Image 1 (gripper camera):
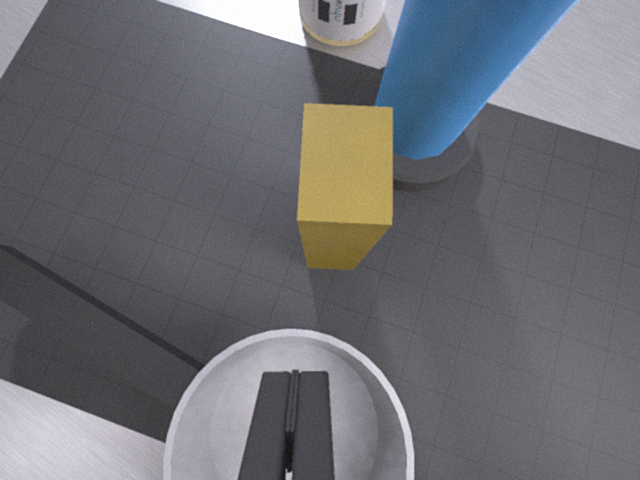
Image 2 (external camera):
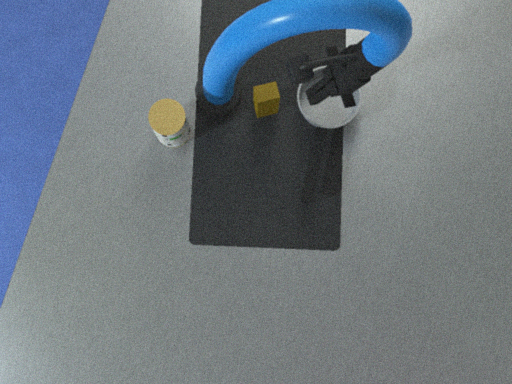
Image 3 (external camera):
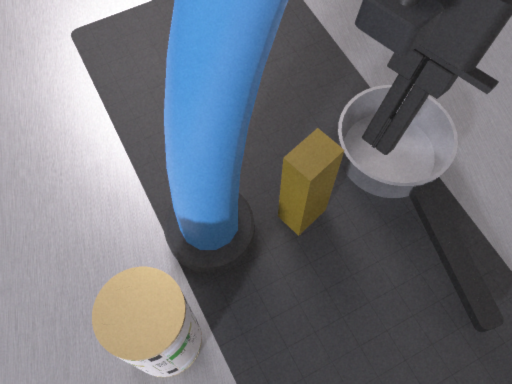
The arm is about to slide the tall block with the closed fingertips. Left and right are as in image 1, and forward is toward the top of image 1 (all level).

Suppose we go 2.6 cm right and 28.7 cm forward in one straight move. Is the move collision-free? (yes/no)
no
